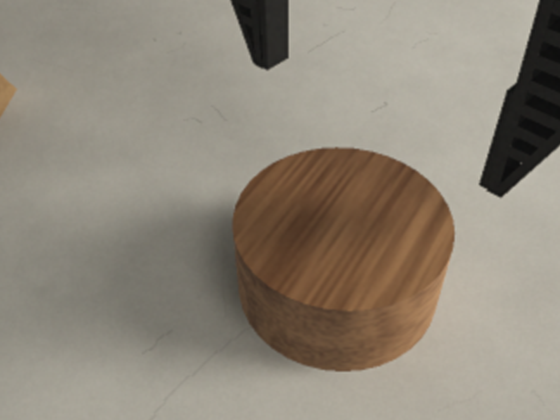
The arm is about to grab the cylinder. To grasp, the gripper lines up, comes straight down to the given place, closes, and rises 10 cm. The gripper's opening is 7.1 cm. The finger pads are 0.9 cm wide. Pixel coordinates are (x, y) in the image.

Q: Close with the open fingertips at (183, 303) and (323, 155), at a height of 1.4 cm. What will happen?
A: It slips out as the fingers close.
